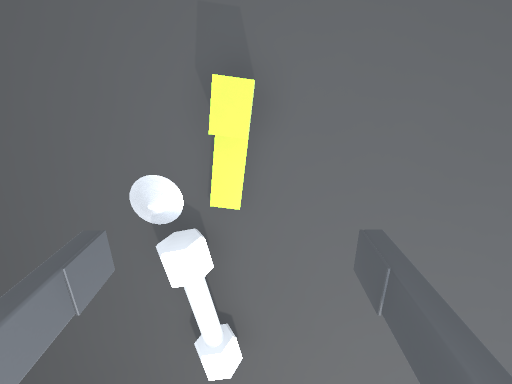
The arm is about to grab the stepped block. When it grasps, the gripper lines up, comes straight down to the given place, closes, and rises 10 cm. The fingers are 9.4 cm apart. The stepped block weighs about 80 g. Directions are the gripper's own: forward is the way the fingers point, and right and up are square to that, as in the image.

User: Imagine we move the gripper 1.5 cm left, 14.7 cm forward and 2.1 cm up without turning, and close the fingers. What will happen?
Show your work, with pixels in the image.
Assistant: Open fingertips: [175, 133] and [283, 132]
Their height above the table: 2.8 cm
Way in: clear.
The fingers overlap it by 1.9 cm from their tips.
Width at the pads: 3.2 cm
Once gripped, the pads press on it head-on.
Weight: about 80 g
Center of mass: [231, 125], 0.4 cm horizontally from the middle of where it's gripped
The pads can hold that.
Answer: It's held firmly, and lifts cleanly.

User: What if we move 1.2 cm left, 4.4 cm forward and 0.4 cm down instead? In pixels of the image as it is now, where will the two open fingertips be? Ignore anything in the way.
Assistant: [132, 211] and [305, 210]

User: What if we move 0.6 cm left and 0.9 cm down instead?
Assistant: [99, 269] and [337, 268]

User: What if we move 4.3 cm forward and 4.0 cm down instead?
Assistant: [162, 266] and [322, 266]

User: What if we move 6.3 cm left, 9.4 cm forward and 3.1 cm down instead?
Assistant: [100, 214] and [224, 214]
